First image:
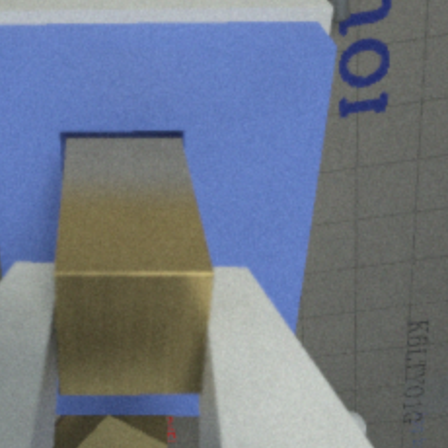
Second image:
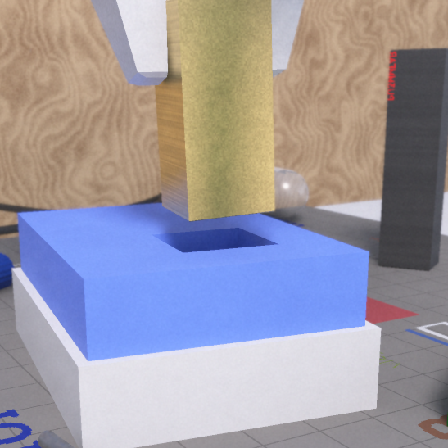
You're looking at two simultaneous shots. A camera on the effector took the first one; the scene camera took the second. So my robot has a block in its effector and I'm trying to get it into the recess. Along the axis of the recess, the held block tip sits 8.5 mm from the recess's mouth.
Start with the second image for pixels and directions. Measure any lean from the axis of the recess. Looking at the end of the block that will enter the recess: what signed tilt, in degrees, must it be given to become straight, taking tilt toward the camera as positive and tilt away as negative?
2.0°
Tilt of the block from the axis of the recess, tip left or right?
right
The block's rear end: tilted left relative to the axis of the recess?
yes
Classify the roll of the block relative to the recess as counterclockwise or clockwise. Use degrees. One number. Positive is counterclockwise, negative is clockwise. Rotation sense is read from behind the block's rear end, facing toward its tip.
-1.6
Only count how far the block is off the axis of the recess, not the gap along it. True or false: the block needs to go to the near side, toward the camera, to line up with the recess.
False
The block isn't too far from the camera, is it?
No, it isn't.
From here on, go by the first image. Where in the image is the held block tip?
(123, 189)
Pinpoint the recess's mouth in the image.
(122, 187)
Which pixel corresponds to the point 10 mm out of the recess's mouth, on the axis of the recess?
(121, 209)
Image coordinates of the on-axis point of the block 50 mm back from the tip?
(132, 337)
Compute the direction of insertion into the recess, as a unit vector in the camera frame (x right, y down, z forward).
[0.03, -0.56, 0.82]
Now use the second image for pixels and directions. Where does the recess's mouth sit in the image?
(212, 239)
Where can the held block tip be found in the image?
(216, 209)
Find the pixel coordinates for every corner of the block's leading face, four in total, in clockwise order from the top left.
(162, 206), (240, 197), (274, 211), (189, 222)
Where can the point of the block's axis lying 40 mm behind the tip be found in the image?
(209, 43)
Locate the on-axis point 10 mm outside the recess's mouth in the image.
(212, 201)
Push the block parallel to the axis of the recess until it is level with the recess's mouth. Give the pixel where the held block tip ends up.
(216, 242)
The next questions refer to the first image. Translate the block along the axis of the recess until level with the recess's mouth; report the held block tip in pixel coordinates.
(124, 171)
